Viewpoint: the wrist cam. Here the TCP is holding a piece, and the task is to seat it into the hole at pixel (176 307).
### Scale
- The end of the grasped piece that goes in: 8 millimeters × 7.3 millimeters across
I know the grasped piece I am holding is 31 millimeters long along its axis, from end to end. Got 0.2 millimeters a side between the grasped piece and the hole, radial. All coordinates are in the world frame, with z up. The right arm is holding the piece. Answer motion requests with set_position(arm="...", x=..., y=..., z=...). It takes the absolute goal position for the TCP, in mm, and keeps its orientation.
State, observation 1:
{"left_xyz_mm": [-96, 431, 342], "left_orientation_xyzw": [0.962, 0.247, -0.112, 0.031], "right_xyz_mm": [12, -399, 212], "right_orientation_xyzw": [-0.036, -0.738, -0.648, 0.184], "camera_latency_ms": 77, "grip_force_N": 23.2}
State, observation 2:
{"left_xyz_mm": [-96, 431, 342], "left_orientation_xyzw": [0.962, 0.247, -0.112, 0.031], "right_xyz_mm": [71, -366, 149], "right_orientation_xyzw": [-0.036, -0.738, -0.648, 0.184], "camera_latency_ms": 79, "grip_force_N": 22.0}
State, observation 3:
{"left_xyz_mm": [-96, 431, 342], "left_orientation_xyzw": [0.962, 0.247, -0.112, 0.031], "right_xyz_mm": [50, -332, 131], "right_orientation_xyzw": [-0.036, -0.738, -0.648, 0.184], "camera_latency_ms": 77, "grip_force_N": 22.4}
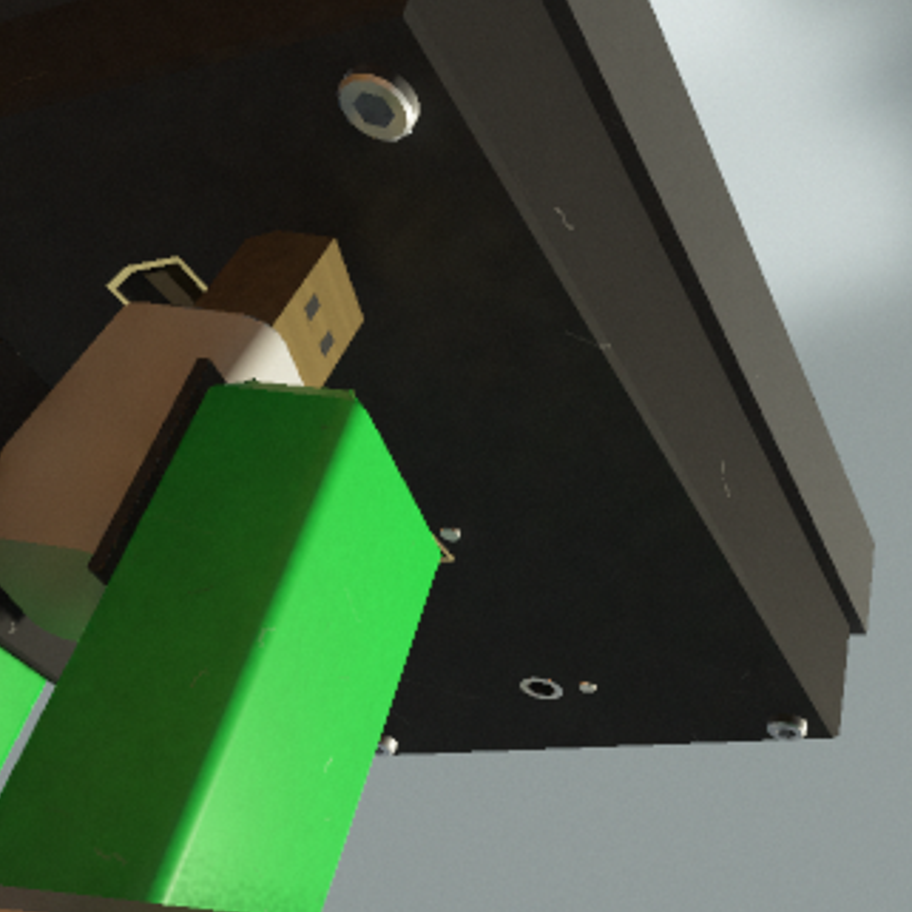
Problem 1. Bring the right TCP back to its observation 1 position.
set_position(arm="right", x=12, y=-399, z=212)
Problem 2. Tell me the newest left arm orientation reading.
[0.962, 0.247, -0.112, 0.031]
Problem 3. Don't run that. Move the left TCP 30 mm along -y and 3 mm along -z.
set_position(arm="left", x=-96, y=401, z=339)
